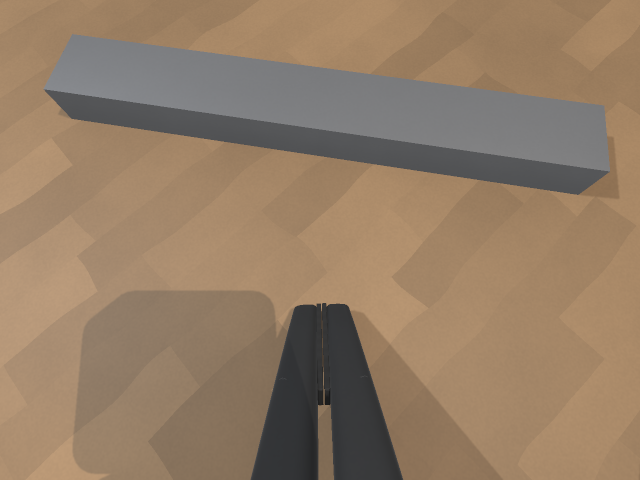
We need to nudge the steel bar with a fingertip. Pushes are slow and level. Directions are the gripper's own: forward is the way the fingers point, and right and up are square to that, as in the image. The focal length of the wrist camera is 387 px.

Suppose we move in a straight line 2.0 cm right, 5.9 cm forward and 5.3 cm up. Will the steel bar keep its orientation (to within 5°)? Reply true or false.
false
